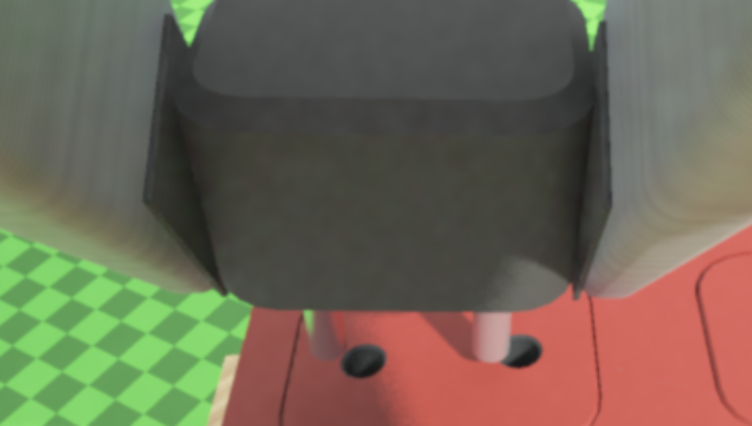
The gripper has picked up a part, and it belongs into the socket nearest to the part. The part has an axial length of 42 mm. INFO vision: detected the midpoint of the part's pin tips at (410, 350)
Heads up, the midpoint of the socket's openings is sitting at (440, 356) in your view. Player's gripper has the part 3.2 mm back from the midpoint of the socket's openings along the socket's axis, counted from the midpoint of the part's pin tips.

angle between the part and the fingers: 26 degrees
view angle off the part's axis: 41 degrees
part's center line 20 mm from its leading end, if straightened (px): (379, 217)
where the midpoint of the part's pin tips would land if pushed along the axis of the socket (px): (414, 368)
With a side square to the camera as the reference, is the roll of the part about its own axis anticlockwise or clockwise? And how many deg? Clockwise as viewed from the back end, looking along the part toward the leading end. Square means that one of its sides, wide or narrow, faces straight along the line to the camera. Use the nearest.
6 degrees clockwise
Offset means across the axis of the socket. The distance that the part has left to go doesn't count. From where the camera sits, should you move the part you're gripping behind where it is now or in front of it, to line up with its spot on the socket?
Behind
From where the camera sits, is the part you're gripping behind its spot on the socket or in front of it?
In front
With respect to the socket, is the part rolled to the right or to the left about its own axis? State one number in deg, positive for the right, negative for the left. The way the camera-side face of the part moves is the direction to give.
0
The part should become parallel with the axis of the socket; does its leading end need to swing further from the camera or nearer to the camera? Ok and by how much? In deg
4 degrees nearer
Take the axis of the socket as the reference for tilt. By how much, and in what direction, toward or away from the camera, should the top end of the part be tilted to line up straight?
4° away from the camera
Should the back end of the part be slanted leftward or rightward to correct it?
It should be slanted leftward.
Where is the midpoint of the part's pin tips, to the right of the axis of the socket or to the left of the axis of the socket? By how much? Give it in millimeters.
3.4 mm left
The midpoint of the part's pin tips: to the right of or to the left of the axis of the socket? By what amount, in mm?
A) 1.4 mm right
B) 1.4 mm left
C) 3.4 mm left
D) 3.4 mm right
C
